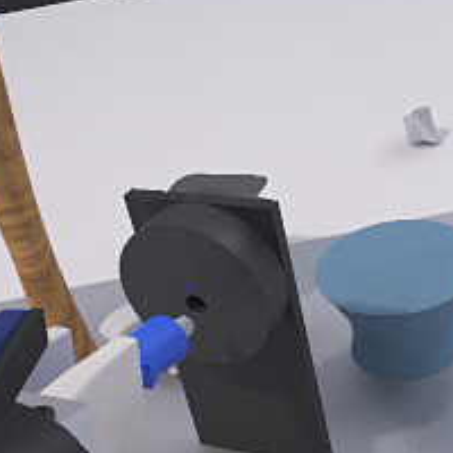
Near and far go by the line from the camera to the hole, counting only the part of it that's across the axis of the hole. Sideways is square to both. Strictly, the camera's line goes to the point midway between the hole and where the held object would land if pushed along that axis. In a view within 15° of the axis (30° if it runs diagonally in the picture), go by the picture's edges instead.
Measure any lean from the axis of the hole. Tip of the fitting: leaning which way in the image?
Right
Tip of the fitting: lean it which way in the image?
Left
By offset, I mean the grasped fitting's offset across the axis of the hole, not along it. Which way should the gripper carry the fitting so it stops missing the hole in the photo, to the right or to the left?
It should carry it to the left.
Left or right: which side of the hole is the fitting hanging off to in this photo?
right
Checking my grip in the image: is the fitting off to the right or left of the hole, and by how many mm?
Right, 1.4 mm
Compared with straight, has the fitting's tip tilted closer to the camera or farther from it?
Farther from the camera.
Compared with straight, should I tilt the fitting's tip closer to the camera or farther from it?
Closer to the camera.
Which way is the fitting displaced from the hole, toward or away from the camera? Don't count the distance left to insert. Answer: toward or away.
toward
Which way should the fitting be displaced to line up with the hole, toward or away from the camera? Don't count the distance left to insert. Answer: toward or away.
away
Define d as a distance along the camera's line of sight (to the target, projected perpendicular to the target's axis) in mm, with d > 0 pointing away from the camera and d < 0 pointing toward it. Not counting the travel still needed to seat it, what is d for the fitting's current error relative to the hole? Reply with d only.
-2.0
